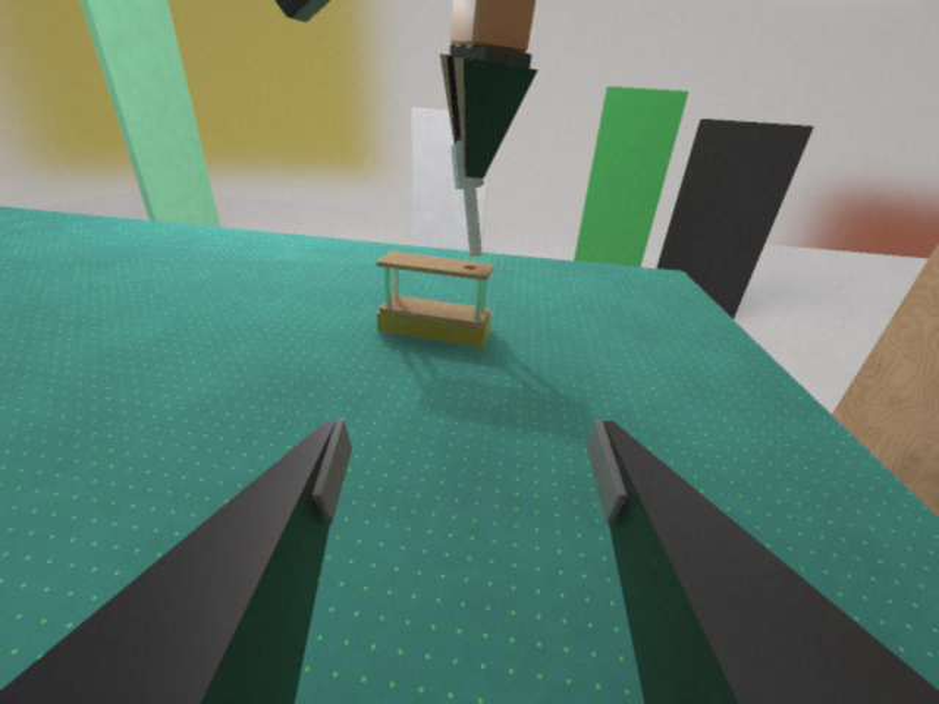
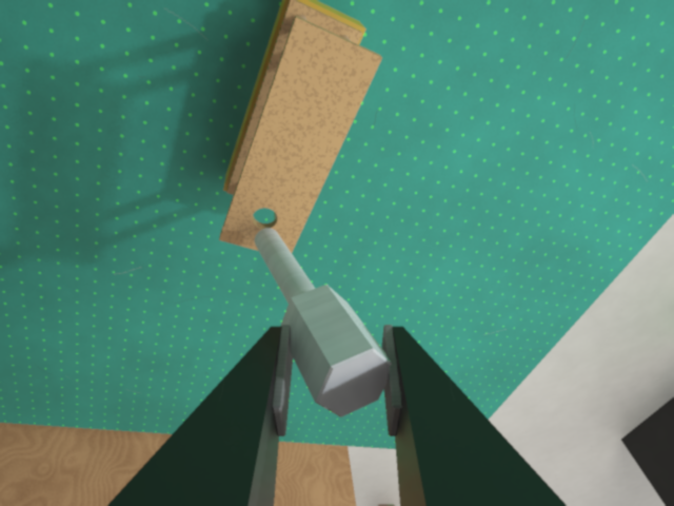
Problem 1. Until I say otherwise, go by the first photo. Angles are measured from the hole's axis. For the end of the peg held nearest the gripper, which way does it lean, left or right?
left

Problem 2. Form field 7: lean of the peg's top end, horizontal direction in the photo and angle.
Left, 10°

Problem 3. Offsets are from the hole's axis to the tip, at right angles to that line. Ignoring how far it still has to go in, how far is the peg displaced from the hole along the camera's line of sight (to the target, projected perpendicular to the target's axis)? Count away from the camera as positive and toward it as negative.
+1.2 mm

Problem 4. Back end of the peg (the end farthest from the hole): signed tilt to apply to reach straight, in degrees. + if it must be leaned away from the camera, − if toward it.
-15°

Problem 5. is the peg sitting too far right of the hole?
yes
